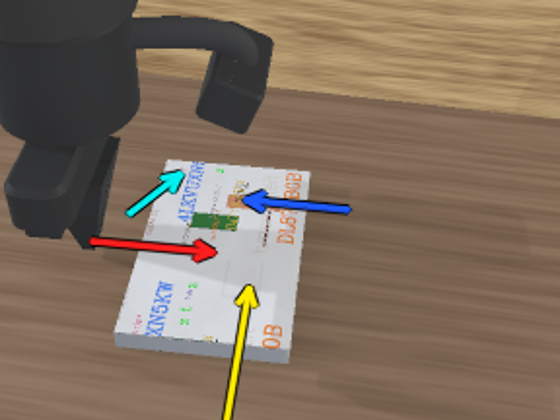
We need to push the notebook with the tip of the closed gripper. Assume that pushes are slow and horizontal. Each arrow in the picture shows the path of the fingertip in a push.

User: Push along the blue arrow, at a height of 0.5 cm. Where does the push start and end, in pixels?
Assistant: From [347, 209] to [247, 200]

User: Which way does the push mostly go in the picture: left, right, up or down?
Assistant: left

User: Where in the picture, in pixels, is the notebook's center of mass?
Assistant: [221, 251]

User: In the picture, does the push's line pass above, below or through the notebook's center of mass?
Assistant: Above it

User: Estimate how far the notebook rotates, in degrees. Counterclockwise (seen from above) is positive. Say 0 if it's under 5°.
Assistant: 21
